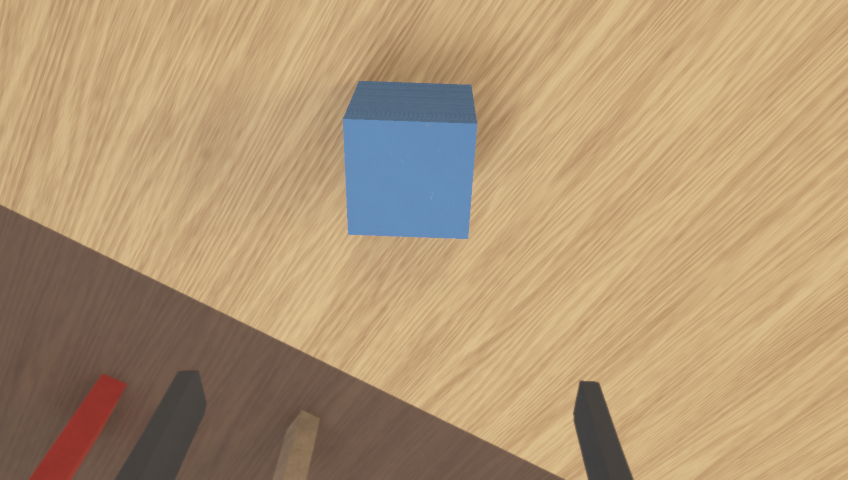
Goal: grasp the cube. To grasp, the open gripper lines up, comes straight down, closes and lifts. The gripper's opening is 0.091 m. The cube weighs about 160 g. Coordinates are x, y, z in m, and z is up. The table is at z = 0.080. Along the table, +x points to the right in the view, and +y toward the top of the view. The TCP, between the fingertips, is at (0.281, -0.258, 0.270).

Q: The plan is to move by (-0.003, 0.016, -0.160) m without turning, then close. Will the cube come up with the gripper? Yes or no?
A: Yes

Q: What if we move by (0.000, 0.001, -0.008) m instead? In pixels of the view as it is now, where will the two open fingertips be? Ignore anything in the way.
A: (213, 361) and (570, 370)

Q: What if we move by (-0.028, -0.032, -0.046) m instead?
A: (188, 354) and (454, 361)

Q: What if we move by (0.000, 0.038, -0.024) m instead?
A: (206, 202) and (577, 210)

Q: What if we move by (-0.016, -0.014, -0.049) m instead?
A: (213, 306) and (490, 313)
